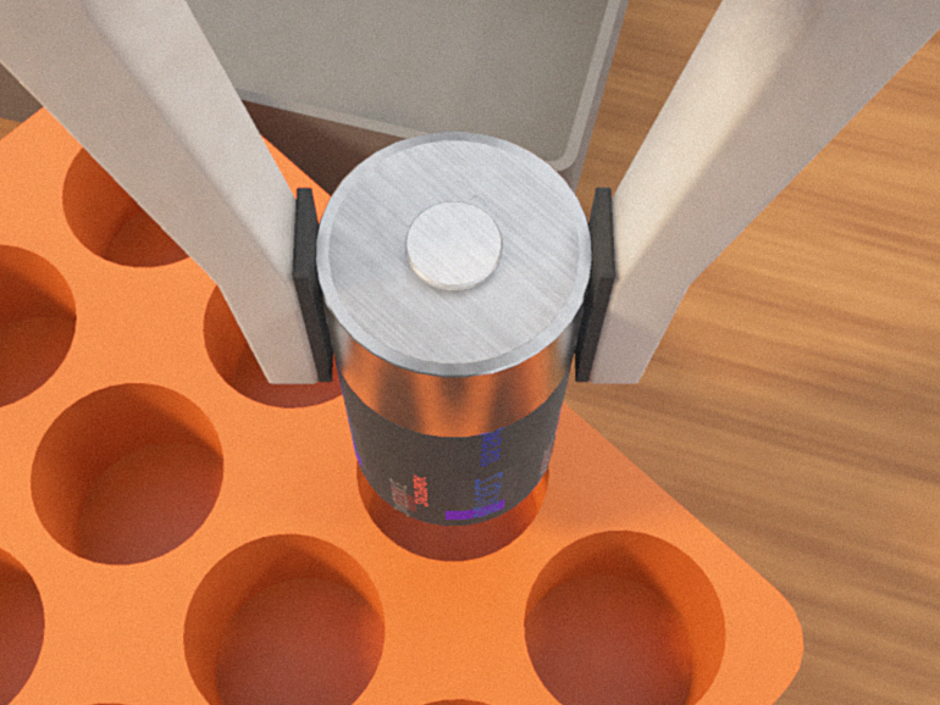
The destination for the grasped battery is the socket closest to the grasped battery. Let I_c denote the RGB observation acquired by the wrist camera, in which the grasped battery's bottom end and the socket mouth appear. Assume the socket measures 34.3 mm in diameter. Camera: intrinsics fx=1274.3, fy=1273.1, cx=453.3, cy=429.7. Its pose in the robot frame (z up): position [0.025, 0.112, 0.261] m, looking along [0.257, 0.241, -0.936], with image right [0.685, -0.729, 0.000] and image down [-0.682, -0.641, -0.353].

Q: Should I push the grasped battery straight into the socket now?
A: Yes. It's lined up and straight, so push it straight in.
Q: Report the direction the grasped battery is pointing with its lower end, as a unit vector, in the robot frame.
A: [0.00, 0.00, -1.00]
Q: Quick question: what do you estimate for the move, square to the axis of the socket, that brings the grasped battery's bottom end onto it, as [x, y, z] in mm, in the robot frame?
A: [0.0, 0.2, 0.0]
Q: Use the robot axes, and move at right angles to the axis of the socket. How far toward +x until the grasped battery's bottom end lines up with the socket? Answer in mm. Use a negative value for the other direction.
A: 0.0
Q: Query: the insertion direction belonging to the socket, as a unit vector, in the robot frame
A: [0.00, 0.00, -1.00]
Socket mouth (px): [452, 468]
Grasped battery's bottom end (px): [453, 429]
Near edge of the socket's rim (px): [452, 561]
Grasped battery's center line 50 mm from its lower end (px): [453, 290]
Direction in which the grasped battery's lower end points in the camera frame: [0.00, 0.35, 0.94]
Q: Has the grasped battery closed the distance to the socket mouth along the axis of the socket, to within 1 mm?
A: No
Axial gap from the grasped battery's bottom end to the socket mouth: 19.8 mm
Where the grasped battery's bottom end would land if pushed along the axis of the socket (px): [453, 469]
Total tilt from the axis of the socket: 0.1°
